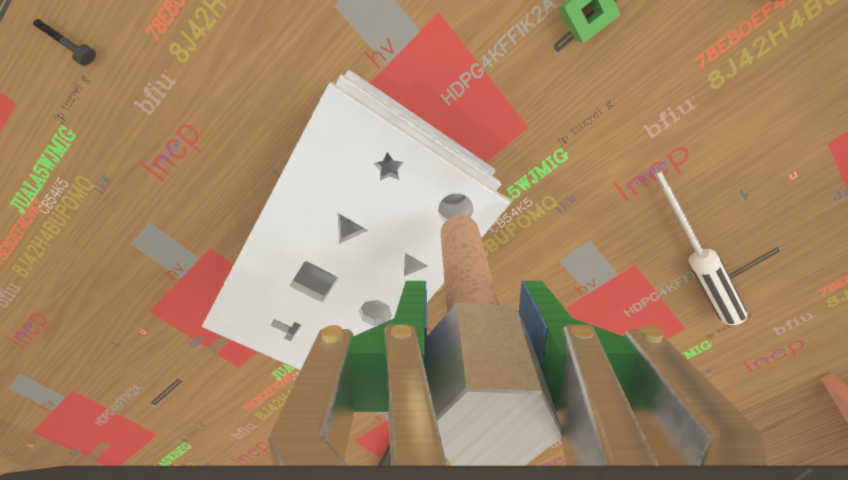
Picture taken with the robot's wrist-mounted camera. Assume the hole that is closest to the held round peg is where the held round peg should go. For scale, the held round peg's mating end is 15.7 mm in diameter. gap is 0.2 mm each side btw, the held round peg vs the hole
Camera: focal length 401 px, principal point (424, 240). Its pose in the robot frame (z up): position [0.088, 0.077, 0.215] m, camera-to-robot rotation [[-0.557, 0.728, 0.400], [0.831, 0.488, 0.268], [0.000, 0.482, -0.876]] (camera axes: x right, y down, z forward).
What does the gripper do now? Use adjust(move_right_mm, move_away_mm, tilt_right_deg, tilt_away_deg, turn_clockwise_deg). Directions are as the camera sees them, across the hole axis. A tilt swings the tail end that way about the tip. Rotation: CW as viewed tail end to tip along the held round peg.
adjust(-0.1, 0.0, 0, 0, 0)

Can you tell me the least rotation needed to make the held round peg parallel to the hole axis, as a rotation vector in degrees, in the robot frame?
[0, 0, 0]

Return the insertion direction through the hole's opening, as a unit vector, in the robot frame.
[0.00, 0.00, -1.00]

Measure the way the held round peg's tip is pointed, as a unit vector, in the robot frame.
[0.00, 0.00, -1.00]

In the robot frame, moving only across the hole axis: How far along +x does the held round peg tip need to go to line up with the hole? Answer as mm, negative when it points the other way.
0
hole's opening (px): (455, 209)
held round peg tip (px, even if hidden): (459, 230)
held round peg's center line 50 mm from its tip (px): (472, 307)
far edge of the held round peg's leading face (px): (461, 243)
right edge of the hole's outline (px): (473, 206)
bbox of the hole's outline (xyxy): [438, 193, 473, 225]
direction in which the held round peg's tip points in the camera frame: [0.00, -0.48, 0.88]
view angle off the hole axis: 25 deg
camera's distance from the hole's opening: 18.3 cm
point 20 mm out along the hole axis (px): (459, 230)
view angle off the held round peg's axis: 28 deg
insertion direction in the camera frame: [0.00, -0.48, 0.88]
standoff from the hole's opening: 21 mm
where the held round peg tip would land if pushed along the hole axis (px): (455, 209)
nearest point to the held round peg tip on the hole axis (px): (459, 230)
